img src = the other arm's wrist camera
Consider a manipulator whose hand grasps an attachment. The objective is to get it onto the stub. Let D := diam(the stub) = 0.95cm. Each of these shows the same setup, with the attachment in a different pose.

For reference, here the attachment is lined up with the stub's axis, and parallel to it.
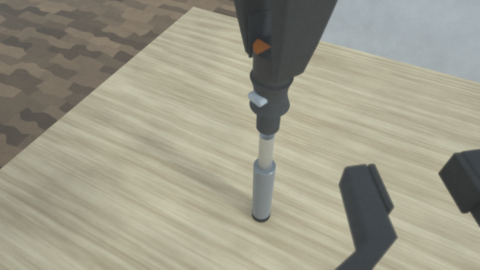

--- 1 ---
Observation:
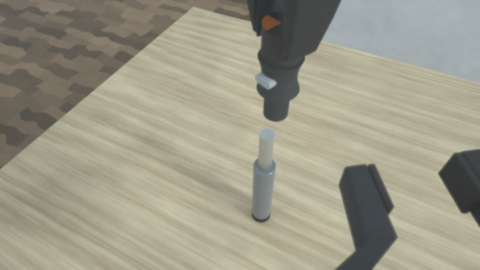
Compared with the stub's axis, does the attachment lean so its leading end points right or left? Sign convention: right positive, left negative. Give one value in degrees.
0.0
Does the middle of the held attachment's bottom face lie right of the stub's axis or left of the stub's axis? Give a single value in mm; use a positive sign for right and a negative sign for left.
4
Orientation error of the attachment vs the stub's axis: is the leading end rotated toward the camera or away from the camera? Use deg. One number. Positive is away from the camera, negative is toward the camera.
0.0
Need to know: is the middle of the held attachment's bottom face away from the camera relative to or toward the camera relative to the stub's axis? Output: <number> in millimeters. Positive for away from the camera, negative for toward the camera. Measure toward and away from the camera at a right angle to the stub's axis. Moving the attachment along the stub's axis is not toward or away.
-1

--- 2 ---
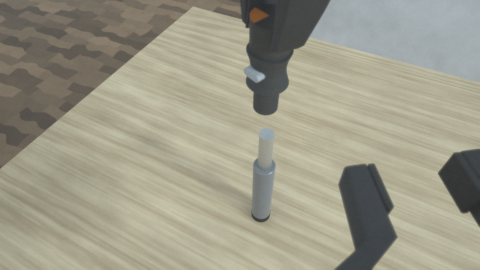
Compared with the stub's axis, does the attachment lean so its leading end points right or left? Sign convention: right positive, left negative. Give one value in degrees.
-0.5
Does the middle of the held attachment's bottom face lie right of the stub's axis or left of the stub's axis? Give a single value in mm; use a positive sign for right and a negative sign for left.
-2
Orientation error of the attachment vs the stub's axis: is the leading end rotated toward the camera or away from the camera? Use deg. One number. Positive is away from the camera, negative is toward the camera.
0.8
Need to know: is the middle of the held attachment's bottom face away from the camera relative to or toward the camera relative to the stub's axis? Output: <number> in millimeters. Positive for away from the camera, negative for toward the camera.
1

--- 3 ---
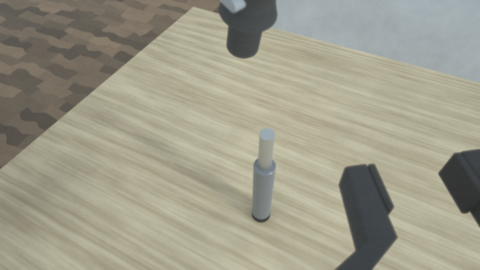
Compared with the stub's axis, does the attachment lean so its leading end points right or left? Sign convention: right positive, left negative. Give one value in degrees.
-7.7
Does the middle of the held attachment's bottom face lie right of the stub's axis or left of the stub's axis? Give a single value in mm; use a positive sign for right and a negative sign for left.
-14
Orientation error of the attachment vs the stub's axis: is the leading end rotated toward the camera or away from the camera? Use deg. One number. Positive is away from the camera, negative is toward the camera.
12.7
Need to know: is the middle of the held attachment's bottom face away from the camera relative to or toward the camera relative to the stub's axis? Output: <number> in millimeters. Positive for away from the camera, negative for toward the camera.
-10

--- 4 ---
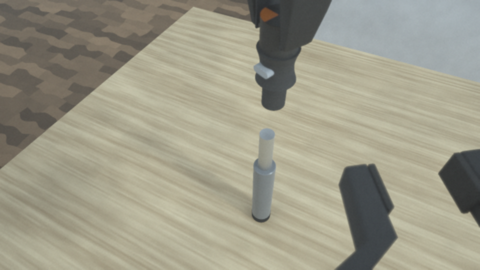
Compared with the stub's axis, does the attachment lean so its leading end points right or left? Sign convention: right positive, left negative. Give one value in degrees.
-0.4
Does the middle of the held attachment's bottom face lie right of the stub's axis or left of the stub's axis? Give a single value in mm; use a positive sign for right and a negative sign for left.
2
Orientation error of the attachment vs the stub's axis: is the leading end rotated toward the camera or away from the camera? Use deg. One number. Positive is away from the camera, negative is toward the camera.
0.5
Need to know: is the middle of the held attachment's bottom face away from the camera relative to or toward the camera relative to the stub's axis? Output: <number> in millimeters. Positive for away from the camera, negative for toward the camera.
9

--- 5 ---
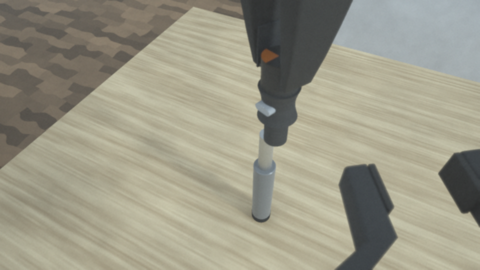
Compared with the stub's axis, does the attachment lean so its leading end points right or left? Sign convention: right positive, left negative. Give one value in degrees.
1.0
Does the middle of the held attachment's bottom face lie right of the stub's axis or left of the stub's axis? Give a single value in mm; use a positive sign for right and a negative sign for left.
5
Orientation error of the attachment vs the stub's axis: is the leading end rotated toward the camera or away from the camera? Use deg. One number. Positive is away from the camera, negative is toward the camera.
-4.7
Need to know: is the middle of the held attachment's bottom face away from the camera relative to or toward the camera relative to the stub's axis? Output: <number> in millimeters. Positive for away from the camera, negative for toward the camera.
-5

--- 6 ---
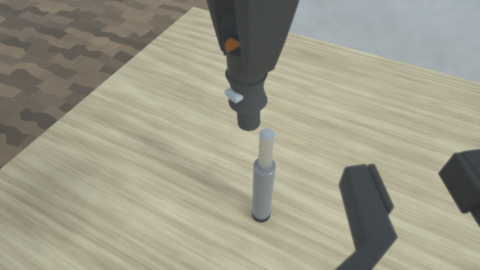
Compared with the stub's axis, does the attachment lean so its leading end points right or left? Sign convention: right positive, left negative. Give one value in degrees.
2.4
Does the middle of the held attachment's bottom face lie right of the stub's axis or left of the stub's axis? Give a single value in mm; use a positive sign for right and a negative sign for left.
-11
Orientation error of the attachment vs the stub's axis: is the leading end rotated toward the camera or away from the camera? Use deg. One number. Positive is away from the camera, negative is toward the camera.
-0.5
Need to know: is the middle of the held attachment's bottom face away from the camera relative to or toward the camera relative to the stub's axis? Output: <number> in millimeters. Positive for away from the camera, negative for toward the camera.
4

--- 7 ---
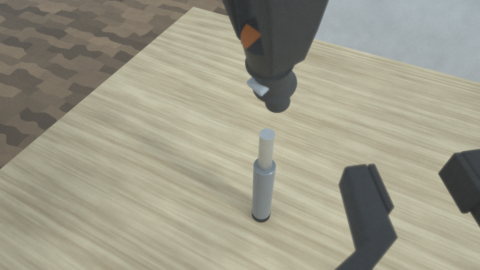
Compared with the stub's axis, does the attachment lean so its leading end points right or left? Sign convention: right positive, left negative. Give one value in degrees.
8.0
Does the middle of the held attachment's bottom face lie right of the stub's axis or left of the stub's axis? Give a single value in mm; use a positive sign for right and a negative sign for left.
4
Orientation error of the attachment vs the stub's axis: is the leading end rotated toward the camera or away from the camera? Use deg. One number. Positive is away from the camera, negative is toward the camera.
18.4
